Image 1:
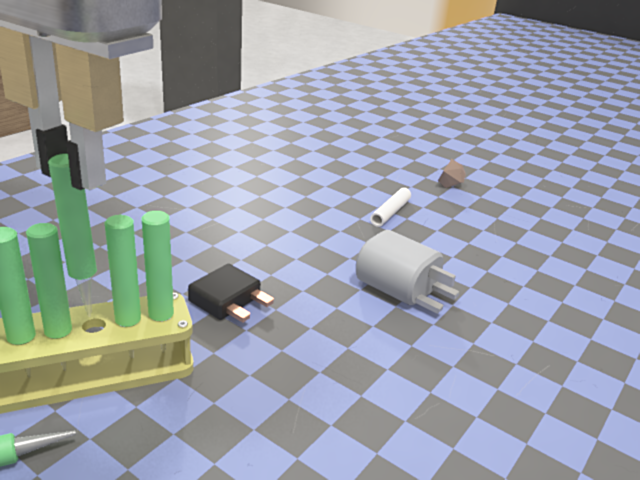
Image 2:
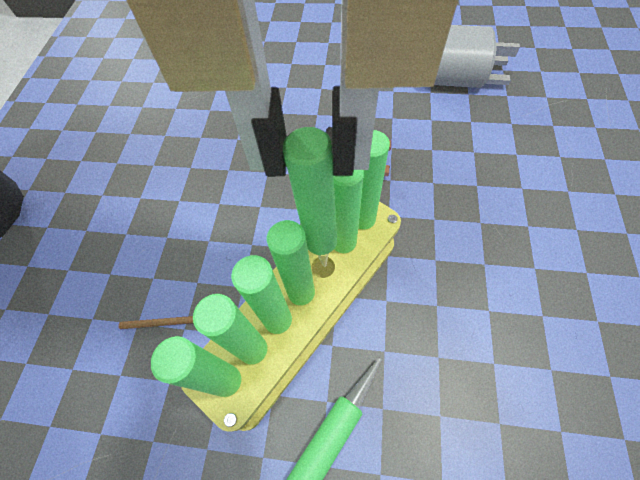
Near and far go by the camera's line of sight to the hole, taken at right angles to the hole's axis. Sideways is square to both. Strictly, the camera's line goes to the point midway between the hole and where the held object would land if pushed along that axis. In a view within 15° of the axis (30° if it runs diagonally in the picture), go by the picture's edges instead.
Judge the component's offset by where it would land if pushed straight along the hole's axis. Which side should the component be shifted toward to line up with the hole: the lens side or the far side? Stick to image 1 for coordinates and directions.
the far side
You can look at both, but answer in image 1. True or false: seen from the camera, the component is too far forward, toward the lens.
True
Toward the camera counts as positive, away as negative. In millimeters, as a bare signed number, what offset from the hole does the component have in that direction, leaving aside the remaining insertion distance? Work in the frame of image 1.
2.6
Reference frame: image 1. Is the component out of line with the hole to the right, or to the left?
left
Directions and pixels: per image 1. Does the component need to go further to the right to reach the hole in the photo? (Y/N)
Y
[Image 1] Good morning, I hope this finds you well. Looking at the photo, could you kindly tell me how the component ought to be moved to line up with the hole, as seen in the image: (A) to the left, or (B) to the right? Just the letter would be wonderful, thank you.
B
